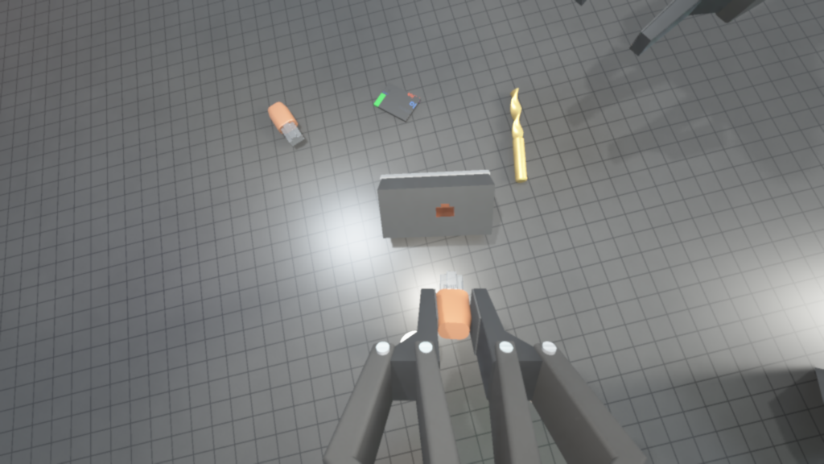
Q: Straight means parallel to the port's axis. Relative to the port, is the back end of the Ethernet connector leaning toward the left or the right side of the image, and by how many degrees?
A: Toward the left side, 2 degrees
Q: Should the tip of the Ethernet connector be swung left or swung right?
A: It should be swung left.
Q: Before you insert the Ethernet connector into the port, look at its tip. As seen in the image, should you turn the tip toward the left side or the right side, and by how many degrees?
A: The left side, 2 degrees
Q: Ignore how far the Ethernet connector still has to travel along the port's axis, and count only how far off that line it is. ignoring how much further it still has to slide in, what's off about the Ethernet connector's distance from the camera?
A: it's too far
